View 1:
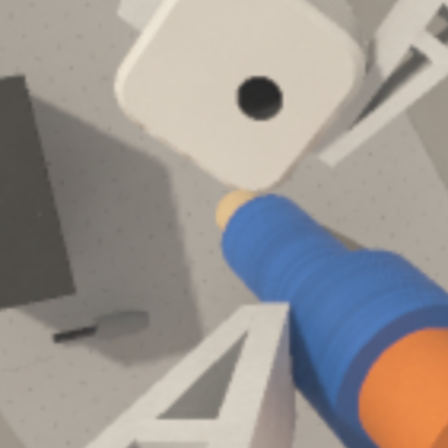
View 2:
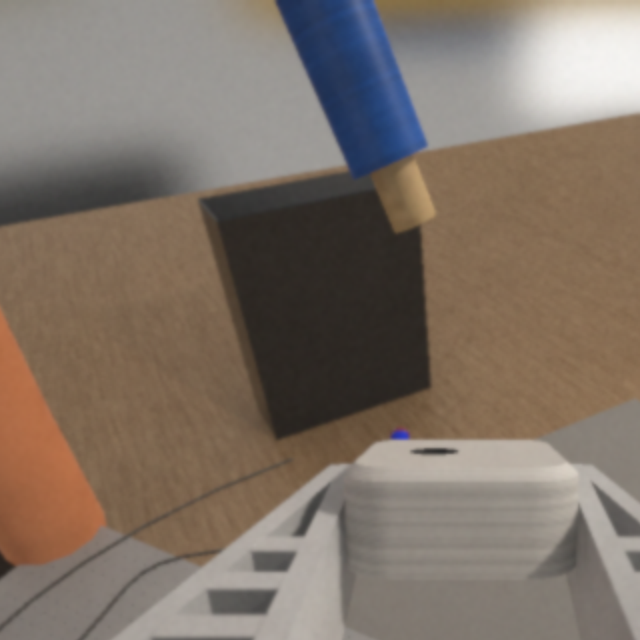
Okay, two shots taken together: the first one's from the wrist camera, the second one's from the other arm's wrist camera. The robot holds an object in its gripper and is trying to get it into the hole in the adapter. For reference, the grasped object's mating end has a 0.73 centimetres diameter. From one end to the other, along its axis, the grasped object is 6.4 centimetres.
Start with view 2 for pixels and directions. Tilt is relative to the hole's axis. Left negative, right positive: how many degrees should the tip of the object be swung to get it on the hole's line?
-23°
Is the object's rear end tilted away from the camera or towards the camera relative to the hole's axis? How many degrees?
Towards, 19°
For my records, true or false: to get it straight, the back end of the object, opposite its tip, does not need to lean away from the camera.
False
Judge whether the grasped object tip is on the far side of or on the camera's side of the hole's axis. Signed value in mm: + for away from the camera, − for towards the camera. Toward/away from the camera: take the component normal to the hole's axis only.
2
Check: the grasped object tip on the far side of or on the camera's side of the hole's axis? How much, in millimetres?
Far side, 2 mm
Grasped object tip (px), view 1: (239, 212)
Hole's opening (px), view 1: (259, 98)
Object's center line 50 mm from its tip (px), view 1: (413, 383)
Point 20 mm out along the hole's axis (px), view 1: (245, 142)
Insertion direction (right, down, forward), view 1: [0.00, -0.51, 0.86]
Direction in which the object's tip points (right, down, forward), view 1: [-0.49, -0.43, 0.76]
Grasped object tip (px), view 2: (415, 223)
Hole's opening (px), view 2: (434, 451)
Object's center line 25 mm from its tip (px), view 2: (345, 53)
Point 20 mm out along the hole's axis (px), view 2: (433, 330)
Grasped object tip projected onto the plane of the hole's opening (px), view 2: (418, 449)
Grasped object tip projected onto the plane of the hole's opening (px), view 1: (266, 118)
